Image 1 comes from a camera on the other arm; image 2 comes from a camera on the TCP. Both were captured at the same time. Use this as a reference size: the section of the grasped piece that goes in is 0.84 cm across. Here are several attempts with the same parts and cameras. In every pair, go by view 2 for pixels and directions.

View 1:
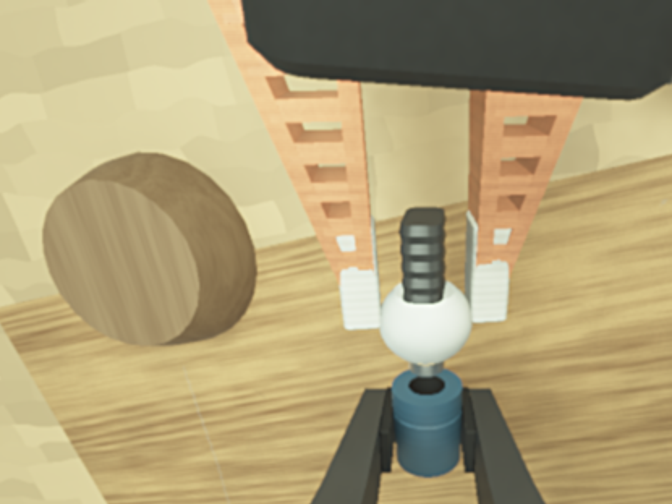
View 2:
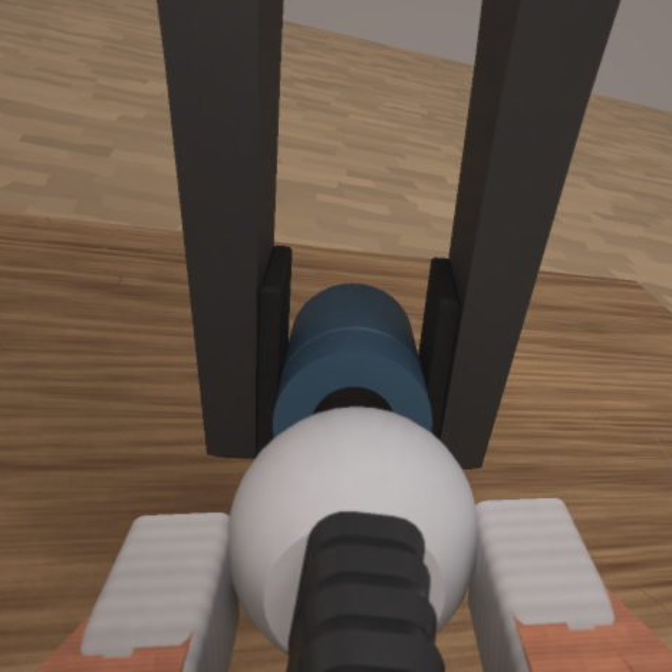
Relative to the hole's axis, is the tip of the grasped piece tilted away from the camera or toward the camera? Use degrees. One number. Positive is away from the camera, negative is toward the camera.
0.0
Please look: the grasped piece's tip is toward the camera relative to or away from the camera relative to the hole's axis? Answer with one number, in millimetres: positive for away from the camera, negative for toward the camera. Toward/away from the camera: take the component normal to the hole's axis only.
0.0
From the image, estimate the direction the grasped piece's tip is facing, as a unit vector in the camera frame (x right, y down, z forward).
[-0.08, -0.26, 0.96]

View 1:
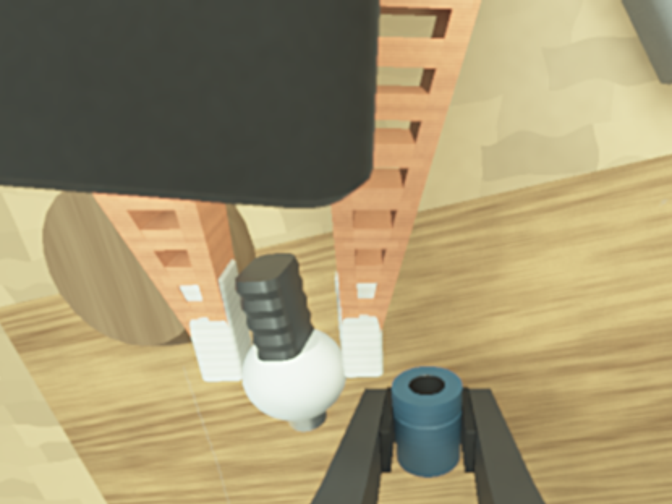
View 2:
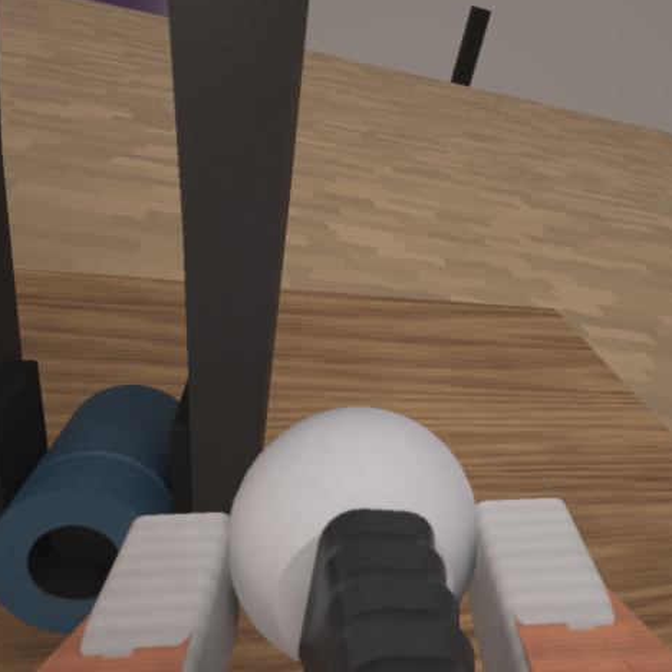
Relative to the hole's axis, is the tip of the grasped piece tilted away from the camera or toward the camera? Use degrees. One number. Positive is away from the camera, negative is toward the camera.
+1.3
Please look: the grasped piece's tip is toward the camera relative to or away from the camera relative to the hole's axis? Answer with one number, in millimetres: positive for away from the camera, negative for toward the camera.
-18.5
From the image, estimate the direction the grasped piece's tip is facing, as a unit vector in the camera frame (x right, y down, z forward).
[-0.18, -0.24, 0.95]
